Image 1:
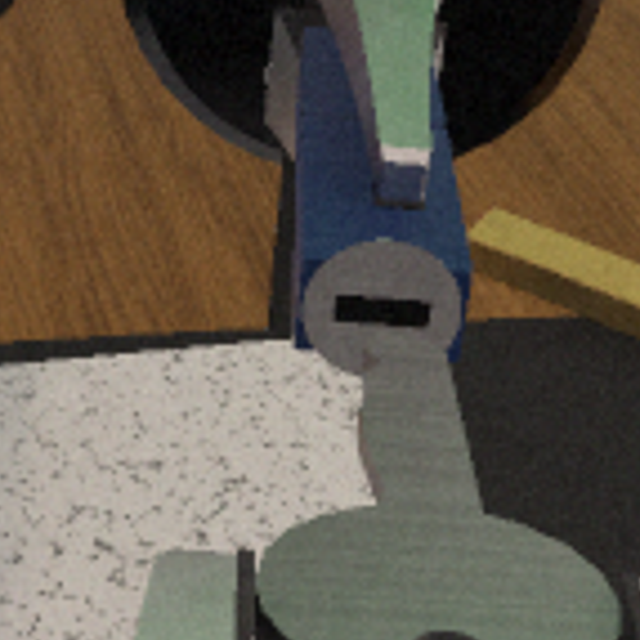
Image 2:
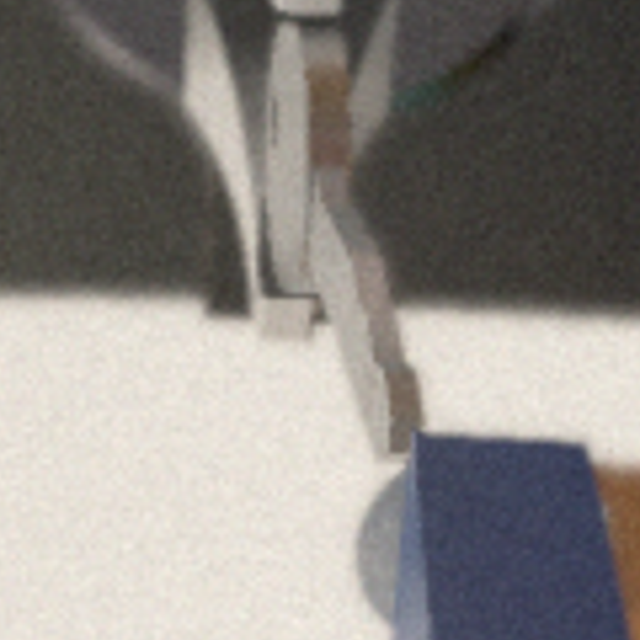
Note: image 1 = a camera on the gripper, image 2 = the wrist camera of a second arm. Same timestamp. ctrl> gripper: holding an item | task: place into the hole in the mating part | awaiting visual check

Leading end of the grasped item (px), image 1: (393, 344)
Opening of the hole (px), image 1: (382, 311)
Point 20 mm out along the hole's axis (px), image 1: (393, 444)
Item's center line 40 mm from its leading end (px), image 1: (436, 617)
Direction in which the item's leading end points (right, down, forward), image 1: [-0.09, -0.49, 0.87]
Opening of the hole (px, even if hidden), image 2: (484, 554)
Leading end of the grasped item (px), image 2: (406, 435)
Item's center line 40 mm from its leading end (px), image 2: (305, 151)
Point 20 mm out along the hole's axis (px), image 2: (459, 364)
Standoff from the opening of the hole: 11.4 mm
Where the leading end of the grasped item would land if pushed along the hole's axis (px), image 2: (416, 550)
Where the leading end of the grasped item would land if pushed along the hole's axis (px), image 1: (386, 274)
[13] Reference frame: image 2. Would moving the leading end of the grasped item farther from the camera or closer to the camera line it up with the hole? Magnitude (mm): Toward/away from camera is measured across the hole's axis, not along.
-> Farther, 0.7 mm
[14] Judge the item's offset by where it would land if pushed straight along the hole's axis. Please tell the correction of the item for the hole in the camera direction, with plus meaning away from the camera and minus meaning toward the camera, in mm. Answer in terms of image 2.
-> +0.7 mm
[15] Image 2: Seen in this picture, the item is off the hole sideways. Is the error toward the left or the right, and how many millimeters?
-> Toward the left, 3.4 mm
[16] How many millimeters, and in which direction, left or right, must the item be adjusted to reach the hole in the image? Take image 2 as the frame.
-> 3.4 mm, right
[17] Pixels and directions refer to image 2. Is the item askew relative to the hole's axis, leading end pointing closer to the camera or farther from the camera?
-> Farther
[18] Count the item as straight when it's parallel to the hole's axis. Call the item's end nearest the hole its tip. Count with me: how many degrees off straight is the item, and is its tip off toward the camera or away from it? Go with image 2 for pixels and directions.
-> 2 degrees, away from the camera.
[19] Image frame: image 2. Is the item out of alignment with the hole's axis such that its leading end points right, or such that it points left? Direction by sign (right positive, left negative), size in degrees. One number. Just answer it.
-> 8
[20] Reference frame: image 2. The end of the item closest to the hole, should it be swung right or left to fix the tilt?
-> It should be swung left.
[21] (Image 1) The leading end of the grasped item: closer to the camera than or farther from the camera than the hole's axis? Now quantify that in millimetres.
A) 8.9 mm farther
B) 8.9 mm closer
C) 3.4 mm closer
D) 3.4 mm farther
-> C
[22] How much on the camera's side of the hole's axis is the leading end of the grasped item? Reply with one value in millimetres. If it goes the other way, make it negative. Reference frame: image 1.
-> 3.4
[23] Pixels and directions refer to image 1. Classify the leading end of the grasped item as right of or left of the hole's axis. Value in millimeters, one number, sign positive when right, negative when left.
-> 0.6
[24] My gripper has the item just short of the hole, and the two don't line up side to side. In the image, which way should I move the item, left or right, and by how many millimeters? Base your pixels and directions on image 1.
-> Left, 0.6 mm
